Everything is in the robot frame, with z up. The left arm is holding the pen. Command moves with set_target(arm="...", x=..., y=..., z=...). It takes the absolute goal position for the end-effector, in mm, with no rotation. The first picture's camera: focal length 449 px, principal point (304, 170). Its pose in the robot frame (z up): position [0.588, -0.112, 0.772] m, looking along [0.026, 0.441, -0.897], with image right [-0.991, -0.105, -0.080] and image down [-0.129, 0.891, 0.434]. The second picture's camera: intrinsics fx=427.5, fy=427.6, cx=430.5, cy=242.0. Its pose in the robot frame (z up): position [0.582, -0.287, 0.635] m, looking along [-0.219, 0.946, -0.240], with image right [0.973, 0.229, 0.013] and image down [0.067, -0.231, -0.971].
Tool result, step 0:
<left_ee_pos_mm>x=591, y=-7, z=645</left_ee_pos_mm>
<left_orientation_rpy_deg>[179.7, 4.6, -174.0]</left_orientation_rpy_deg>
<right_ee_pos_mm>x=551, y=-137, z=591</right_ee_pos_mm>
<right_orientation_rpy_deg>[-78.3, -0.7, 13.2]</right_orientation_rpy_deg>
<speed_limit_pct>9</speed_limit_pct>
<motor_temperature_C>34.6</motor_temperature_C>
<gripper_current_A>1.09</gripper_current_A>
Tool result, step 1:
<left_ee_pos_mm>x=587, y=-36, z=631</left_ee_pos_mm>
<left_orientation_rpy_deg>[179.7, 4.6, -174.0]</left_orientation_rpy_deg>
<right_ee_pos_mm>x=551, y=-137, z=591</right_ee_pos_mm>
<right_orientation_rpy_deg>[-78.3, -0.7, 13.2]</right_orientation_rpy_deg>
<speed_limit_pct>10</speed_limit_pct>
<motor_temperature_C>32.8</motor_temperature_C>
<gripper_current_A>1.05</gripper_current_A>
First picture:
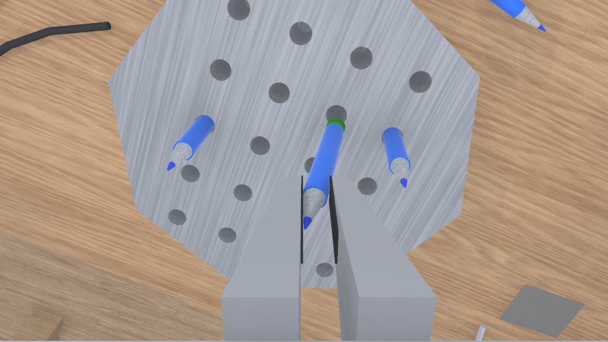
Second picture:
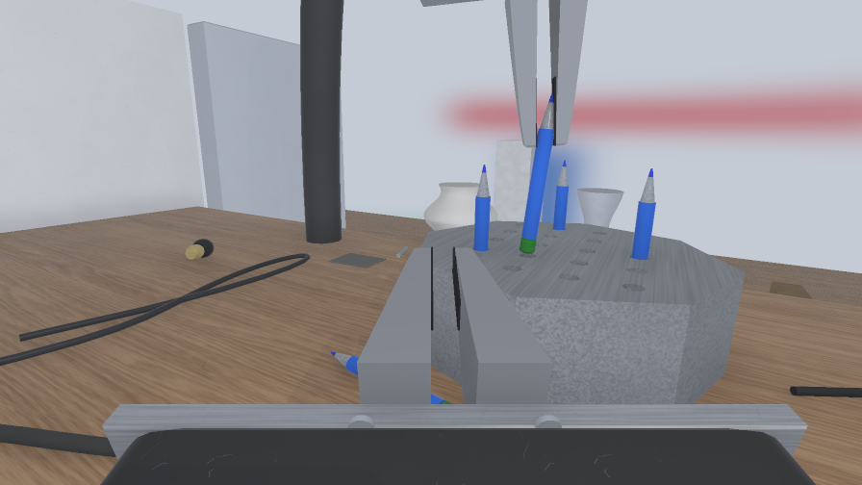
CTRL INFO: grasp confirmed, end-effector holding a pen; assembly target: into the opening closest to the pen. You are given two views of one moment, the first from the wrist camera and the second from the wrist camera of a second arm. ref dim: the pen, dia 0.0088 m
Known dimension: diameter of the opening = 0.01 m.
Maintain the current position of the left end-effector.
set_target(arm="left", x=587, y=-36, z=631)
